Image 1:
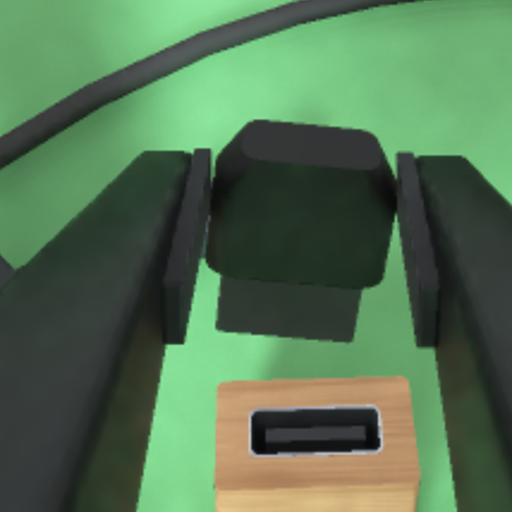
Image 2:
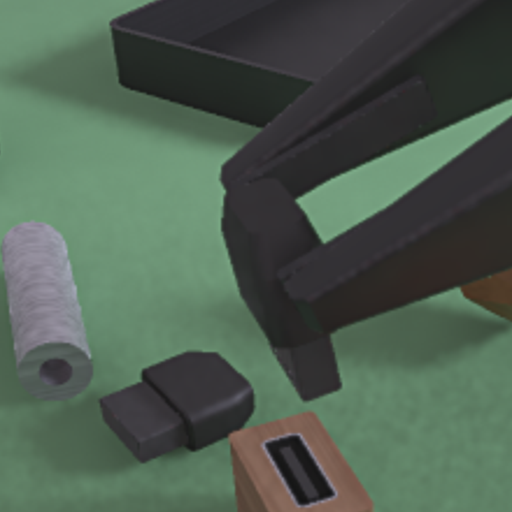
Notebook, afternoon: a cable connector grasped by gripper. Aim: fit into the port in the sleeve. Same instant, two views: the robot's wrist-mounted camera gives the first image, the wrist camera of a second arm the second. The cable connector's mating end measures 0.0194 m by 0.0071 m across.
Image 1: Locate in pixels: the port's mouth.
(315, 430)
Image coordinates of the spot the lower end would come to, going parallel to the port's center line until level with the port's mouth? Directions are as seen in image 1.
(283, 434)
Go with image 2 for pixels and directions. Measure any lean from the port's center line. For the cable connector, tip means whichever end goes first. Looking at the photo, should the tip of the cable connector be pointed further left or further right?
It should be pointed further left.
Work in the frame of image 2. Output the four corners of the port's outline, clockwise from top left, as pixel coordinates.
(262, 443), (297, 433), (336, 496), (299, 507)
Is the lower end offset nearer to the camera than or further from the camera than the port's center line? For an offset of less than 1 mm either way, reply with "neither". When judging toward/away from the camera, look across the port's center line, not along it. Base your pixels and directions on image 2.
nearer
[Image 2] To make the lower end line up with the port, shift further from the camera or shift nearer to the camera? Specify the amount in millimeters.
further, 4.5 mm
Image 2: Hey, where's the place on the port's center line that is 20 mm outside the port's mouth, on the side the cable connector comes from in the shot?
(294, 387)
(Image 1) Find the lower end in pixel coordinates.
(284, 320)
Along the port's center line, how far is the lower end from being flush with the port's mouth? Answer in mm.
27.6 mm
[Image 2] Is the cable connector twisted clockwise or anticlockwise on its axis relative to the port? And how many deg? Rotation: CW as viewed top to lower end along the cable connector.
clockwise, 2.9°
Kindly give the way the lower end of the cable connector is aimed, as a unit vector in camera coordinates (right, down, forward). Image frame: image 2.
[0.18, 0.74, 0.65]
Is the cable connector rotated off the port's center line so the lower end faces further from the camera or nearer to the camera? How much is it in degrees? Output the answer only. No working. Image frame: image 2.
nearer, 3.2°
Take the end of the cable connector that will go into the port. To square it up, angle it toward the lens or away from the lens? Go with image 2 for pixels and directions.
Away from the lens
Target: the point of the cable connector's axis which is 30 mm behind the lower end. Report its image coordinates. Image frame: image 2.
(264, 207)
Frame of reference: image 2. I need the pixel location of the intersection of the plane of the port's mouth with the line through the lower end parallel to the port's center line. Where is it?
(310, 484)
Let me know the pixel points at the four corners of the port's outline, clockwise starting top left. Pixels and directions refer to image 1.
(251, 411), (376, 407), (381, 450), (251, 454)
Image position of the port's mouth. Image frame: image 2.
(298, 469)
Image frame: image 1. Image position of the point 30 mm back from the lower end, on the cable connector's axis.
(310, 147)
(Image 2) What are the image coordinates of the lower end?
(305, 368)
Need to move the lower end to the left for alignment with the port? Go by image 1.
no
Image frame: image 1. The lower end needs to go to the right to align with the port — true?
yes
